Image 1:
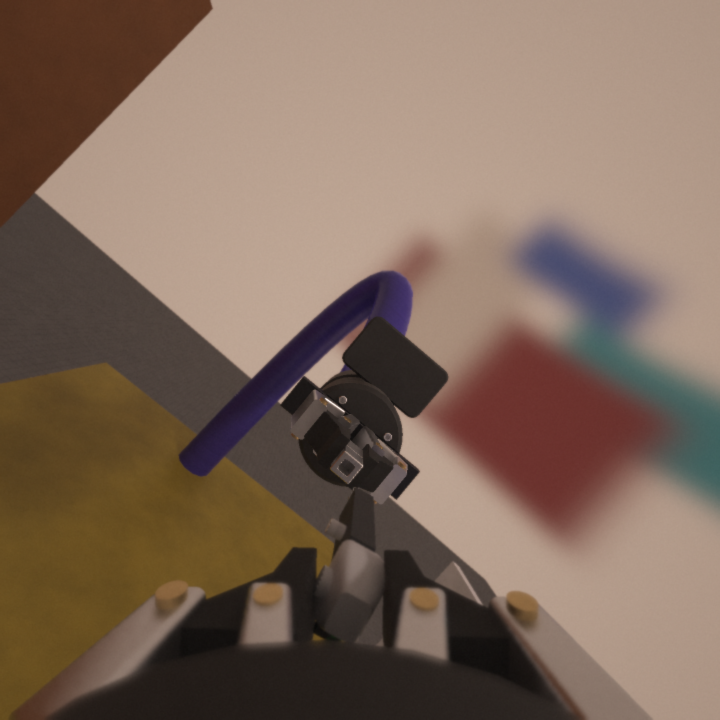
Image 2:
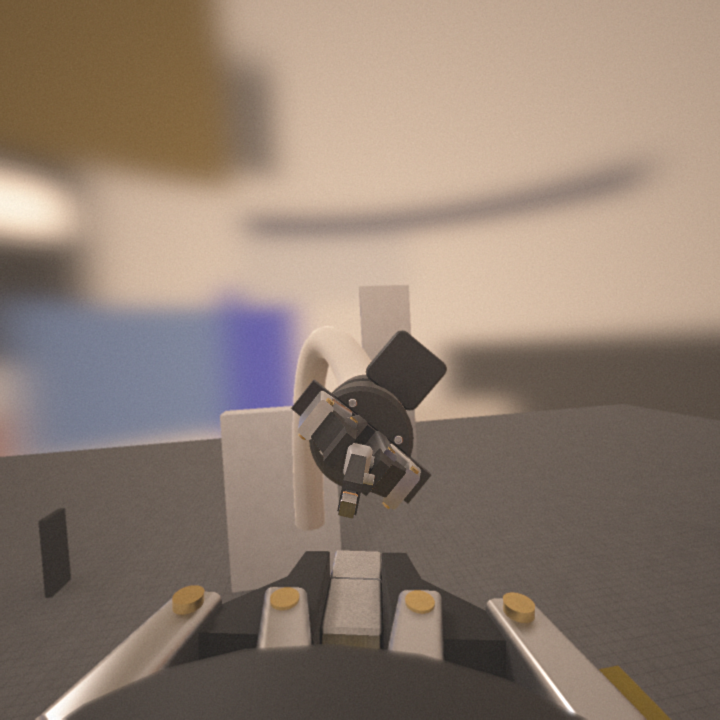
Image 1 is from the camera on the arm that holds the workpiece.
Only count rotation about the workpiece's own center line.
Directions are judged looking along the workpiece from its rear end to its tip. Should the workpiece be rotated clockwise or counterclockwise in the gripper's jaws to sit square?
Counterclockwise

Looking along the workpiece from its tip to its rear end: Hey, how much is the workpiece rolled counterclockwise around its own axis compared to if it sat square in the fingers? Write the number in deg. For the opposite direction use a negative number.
27

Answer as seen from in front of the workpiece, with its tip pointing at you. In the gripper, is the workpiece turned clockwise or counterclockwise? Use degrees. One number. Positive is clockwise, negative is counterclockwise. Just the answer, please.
-27
